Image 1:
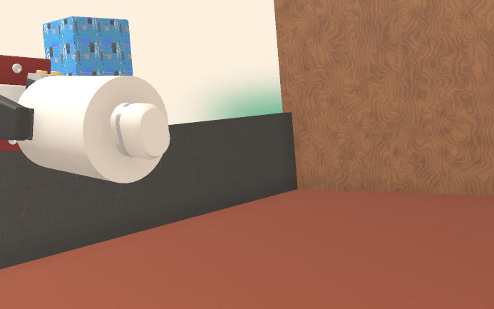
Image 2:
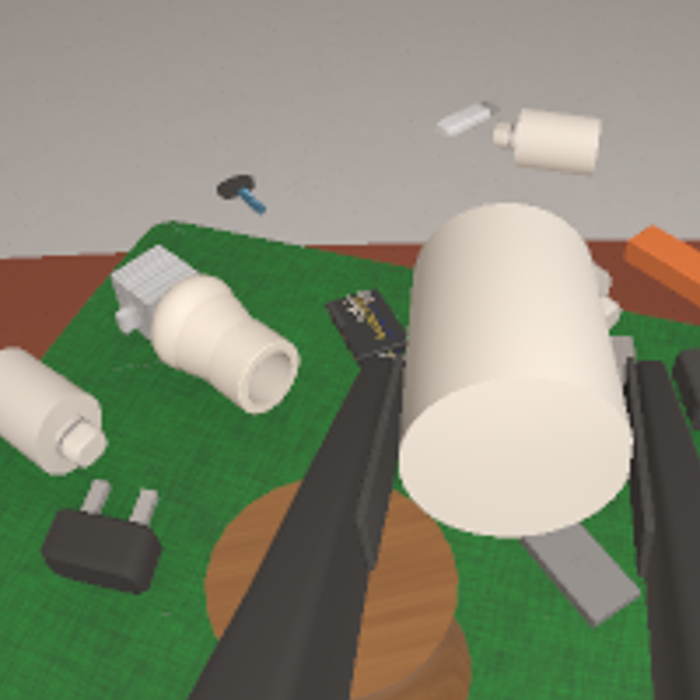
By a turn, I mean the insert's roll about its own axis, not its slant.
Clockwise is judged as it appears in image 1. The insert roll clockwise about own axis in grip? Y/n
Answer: no
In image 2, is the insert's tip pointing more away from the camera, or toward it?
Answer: away
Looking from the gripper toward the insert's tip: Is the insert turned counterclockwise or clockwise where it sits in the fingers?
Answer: clockwise
